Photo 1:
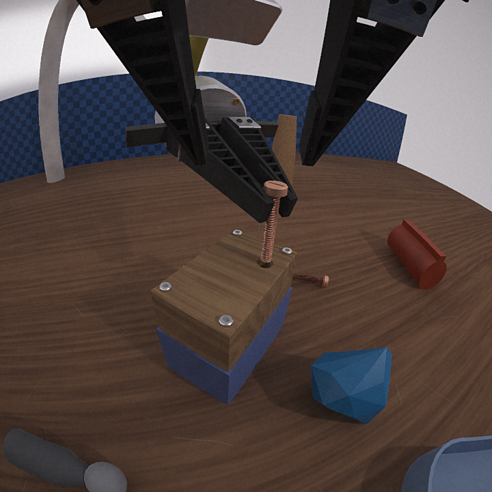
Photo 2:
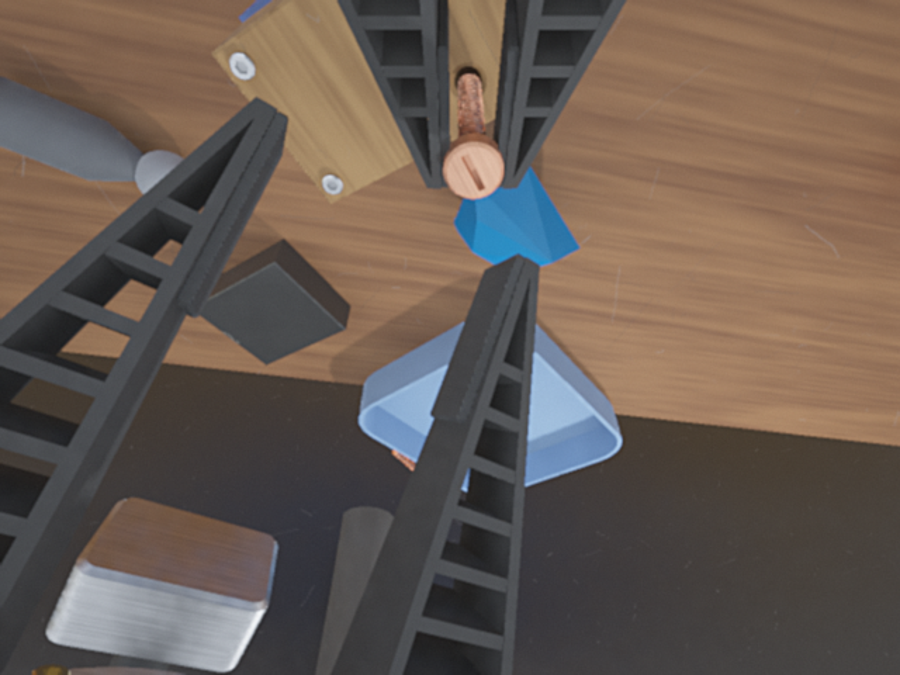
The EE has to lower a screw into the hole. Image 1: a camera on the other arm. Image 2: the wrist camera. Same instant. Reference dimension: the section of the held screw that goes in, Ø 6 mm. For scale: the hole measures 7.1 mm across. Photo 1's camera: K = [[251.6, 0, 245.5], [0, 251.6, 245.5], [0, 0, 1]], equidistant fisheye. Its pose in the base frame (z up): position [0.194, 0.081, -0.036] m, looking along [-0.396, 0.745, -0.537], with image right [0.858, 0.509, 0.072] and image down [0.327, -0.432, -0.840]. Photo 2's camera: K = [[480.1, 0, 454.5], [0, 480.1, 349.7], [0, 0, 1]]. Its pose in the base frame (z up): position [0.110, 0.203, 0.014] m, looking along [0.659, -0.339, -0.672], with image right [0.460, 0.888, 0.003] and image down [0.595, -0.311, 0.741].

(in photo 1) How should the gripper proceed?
It's lined up and straight, so slide it straight in.
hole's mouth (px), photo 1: [264, 262]
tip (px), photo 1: [265, 259]
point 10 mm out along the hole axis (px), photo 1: [267, 247]
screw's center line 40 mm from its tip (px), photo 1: [275, 190]
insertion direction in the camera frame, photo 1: [-0.07, 0.84, 0.54]
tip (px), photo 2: [469, 86]
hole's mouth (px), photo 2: [468, 83]
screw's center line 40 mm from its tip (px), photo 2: [473, 164]
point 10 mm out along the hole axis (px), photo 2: [469, 98]
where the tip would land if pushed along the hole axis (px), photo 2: [468, 83]
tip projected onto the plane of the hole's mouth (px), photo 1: [265, 262]

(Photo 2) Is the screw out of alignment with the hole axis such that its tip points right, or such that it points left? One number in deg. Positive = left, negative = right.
0
